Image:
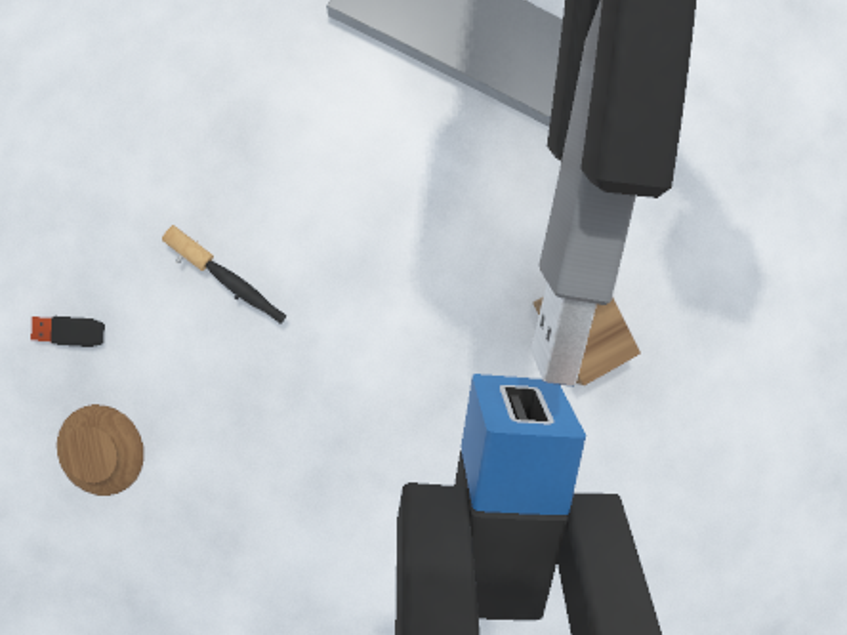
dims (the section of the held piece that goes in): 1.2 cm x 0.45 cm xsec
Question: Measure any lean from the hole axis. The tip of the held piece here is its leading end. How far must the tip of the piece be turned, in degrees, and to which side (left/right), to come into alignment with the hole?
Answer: 4 degrees, right
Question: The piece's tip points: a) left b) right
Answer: a
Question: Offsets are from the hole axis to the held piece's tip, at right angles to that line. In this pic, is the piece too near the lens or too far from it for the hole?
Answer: Too near
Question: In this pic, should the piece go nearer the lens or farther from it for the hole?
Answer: Farther
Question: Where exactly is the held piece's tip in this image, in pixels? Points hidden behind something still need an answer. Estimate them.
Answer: (551, 368)
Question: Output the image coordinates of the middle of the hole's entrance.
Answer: (525, 403)
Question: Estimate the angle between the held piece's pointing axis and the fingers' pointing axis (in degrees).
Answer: 4 degrees
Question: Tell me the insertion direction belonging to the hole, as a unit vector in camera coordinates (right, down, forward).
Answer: [-0.11, 0.99, 0.12]
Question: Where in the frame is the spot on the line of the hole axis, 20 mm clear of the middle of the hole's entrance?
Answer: (546, 278)
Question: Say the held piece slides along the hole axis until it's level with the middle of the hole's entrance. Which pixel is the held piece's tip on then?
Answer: (539, 432)
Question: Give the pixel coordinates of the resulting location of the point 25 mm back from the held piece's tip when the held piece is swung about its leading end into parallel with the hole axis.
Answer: (580, 190)
